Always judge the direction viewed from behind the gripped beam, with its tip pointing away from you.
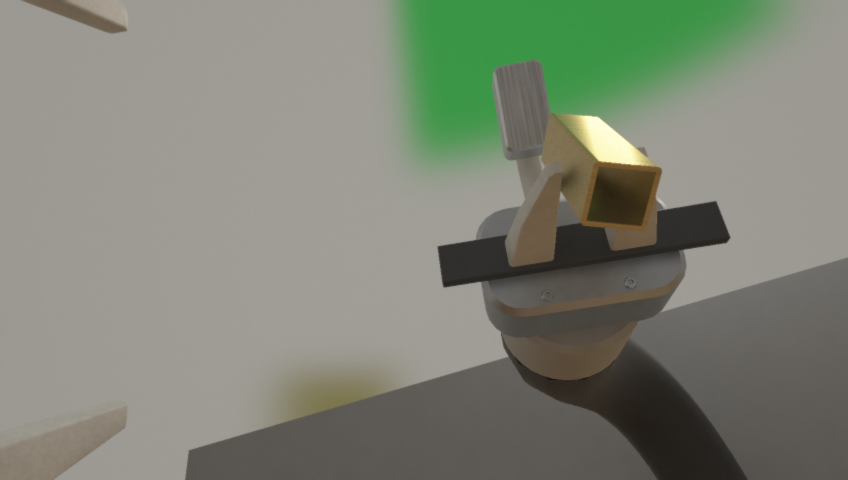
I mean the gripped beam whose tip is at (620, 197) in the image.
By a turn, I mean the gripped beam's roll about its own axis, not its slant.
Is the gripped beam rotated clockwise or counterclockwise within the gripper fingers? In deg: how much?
16° counterclockwise
